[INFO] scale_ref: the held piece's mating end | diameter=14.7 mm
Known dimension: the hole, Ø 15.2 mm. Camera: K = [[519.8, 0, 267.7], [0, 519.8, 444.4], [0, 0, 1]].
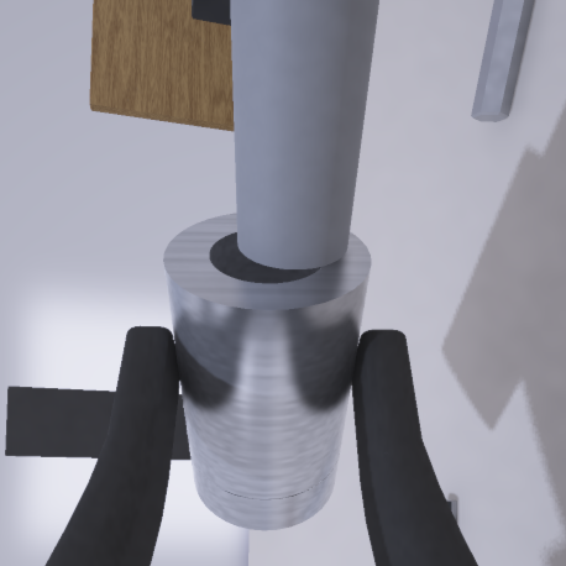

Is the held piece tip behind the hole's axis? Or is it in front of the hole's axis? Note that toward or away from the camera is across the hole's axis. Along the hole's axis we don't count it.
behind

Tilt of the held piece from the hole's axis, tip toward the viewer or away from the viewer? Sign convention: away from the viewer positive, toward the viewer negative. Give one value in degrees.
0

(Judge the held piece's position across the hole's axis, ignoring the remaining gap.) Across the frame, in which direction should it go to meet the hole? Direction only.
left

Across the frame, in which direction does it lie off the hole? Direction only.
right

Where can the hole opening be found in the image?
x=267, y=253

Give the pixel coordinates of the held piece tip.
x=292, y=242

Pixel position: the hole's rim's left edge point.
x=209, y=252

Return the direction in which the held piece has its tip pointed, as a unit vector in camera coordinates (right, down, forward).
[-0.01, 0.69, 0.72]

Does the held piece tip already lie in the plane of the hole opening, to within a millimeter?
yes

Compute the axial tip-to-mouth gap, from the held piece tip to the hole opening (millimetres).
0 mm

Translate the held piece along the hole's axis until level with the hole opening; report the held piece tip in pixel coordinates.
x=292, y=243

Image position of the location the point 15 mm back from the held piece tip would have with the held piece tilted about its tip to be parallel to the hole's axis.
x=298, y=113

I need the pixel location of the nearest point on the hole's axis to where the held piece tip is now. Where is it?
x=267, y=252
